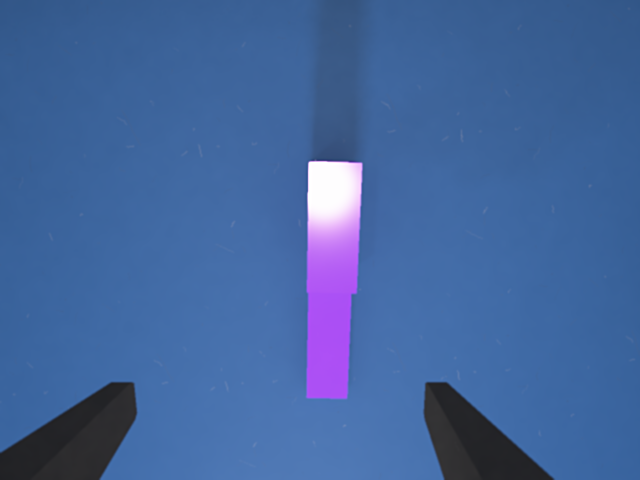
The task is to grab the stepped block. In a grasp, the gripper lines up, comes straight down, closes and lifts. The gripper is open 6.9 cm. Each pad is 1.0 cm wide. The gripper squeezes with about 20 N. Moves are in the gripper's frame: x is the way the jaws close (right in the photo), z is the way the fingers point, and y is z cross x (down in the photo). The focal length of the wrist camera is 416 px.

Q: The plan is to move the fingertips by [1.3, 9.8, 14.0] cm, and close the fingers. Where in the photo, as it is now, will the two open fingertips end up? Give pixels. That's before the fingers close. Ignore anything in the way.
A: [270, 409] and [382, 409]

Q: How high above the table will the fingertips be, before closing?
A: 3.3 cm

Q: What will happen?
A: The fingers miss it, and close on air.
